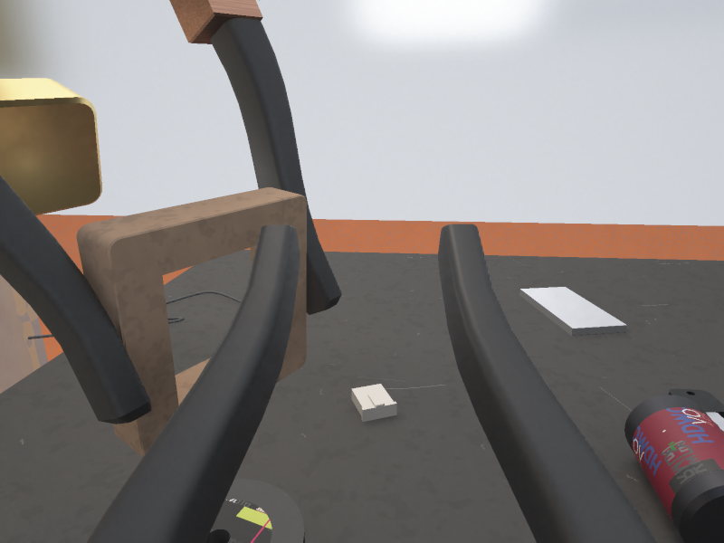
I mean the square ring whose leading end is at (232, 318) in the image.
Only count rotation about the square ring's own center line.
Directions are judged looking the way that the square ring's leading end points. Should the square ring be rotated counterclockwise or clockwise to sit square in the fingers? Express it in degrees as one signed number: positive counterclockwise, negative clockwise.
-2
